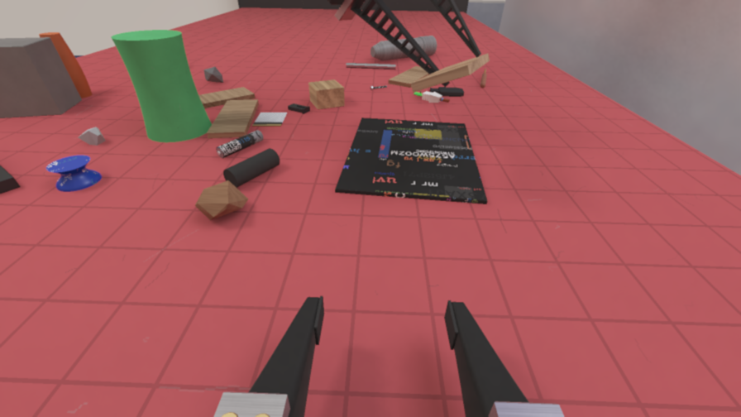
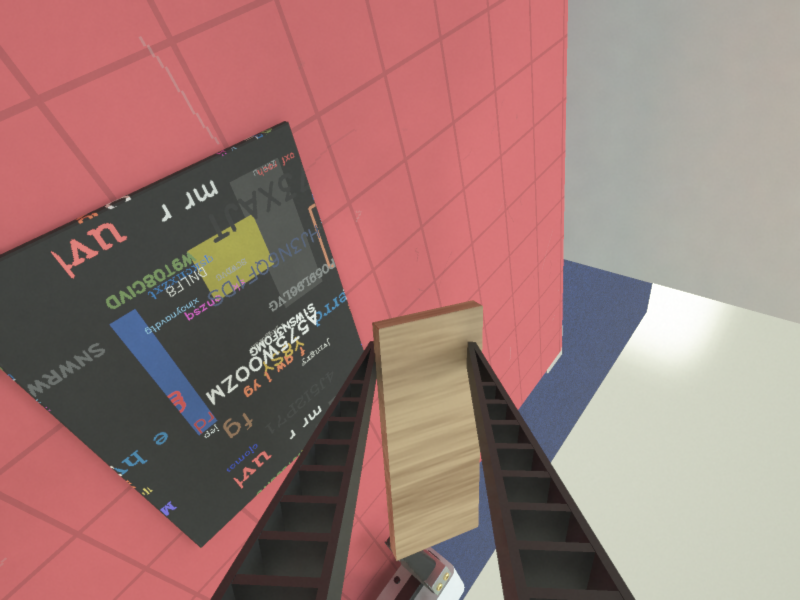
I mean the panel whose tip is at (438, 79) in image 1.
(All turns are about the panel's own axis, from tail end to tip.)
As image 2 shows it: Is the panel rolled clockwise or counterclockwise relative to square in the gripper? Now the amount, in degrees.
counterclockwise, 26°
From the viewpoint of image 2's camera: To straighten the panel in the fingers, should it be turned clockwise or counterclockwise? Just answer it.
clockwise
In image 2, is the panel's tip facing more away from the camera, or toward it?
away
